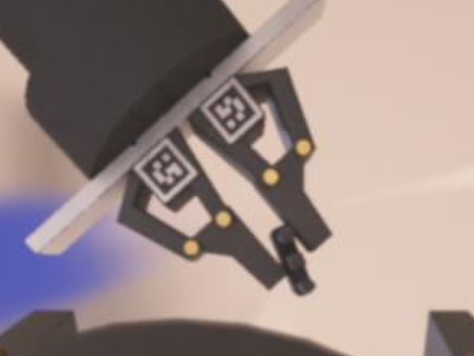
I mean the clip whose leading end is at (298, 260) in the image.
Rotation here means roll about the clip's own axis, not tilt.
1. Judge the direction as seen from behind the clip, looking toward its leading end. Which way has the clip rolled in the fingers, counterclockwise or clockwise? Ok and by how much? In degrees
18° counterclockwise
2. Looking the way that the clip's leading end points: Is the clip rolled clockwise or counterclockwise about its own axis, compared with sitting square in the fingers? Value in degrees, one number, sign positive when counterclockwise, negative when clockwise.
18
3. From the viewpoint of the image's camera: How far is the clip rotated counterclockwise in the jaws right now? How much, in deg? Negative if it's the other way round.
-18
